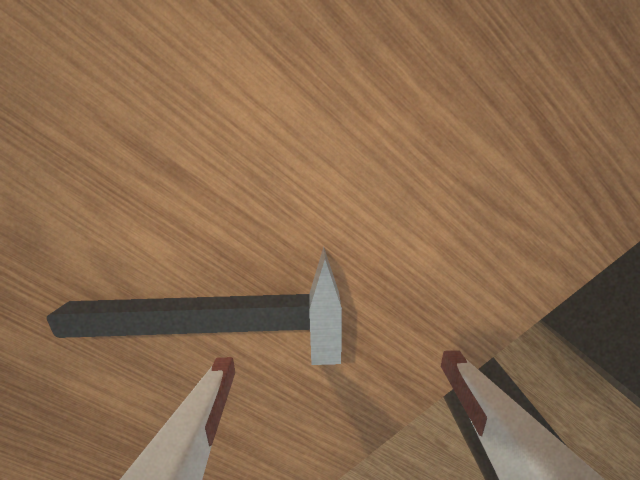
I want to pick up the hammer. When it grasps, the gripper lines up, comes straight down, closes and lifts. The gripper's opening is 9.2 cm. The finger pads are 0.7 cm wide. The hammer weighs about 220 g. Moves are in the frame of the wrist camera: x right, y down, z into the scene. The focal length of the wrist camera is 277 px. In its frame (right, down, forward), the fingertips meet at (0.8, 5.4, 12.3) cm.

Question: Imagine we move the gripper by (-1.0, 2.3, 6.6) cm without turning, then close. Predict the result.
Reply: It's held firmly, and lifts cleanly.

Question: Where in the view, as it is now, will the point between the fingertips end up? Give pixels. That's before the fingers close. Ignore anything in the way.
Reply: (317, 353)

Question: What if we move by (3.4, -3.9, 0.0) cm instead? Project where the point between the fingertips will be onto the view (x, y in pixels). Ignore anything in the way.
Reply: (415, 273)

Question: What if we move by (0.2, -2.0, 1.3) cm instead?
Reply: (341, 310)
